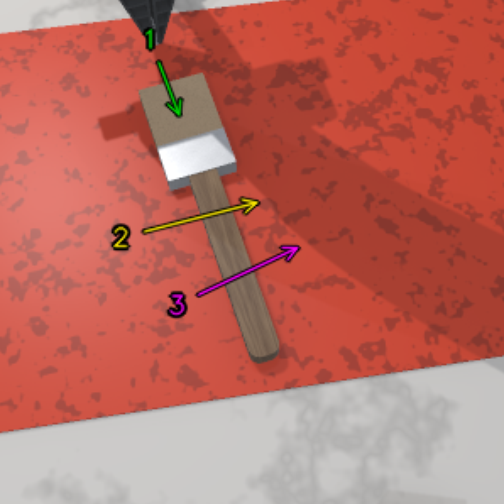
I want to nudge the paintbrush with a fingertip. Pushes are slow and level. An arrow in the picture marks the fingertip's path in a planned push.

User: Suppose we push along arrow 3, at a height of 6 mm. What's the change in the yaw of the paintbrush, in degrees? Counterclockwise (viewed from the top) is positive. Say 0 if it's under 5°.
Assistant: 28

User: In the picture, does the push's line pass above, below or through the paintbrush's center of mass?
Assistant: Below it

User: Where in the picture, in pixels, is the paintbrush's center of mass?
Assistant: [206, 185]

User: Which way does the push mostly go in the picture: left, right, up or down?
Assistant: right

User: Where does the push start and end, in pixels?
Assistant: From [198, 294] to [297, 248]
